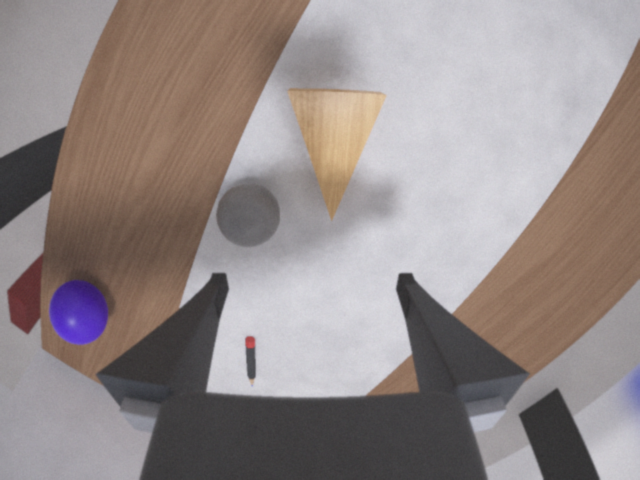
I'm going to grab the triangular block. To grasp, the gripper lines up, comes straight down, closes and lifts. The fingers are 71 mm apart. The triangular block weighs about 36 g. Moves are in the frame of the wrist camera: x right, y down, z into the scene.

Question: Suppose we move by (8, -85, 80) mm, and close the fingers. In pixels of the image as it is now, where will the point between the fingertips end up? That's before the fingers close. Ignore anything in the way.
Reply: (327, 140)

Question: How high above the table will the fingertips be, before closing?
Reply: 7 mm

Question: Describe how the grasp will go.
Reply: It's held firmly, and lifts cleanly.

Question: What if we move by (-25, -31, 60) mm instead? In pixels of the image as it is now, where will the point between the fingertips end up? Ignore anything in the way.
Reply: (273, 216)

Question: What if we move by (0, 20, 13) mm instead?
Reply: (313, 321)
